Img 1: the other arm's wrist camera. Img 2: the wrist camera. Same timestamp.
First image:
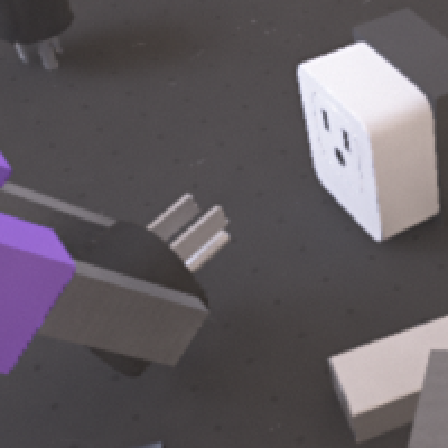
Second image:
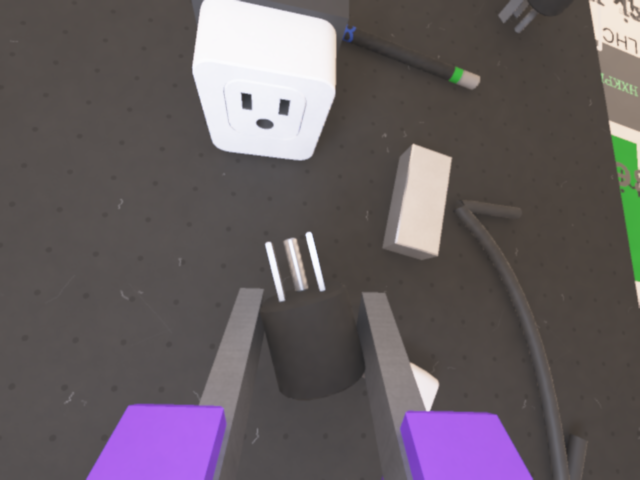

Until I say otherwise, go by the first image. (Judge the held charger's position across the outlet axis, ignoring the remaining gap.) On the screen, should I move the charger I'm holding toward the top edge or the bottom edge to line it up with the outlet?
top

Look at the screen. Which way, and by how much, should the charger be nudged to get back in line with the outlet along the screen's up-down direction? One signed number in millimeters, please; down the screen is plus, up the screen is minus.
-6.8 mm

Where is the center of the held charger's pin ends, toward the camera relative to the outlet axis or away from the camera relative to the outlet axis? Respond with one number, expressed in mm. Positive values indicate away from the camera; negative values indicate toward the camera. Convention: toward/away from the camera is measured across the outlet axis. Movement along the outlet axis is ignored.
-8.4

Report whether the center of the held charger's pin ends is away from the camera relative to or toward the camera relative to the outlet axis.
toward

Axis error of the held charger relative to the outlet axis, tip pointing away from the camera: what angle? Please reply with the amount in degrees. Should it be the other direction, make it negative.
8.4

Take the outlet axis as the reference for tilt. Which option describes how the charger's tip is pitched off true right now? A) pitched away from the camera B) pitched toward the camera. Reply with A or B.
A

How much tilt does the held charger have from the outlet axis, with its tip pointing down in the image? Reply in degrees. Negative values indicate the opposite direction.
-17.1

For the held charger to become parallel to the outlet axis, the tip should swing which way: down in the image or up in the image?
down

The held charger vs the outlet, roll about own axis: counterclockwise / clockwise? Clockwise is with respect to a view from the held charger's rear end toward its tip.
counterclockwise

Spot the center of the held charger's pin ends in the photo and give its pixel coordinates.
[216, 220]

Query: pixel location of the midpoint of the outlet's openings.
[337, 142]

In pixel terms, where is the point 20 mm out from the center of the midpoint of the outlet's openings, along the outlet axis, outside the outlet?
[280, 167]

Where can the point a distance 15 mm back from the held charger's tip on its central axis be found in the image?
[176, 255]

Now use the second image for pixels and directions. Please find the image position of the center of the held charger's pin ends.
[289, 238]

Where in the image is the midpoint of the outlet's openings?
[265, 114]

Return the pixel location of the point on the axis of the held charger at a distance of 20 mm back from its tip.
[303, 296]

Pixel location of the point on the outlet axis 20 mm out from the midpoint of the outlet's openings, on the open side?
[261, 165]

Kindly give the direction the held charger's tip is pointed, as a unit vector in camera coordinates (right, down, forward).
[-0.24, -0.97, 0.01]

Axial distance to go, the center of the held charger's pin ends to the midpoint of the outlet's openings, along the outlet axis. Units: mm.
45.4 mm

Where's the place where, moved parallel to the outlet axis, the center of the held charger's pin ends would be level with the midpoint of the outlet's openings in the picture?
[295, 117]

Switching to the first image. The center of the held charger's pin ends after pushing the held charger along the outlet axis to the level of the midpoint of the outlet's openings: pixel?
[355, 159]

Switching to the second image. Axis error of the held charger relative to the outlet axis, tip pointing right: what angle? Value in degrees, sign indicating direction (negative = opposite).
-17.2

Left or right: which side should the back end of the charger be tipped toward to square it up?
Left
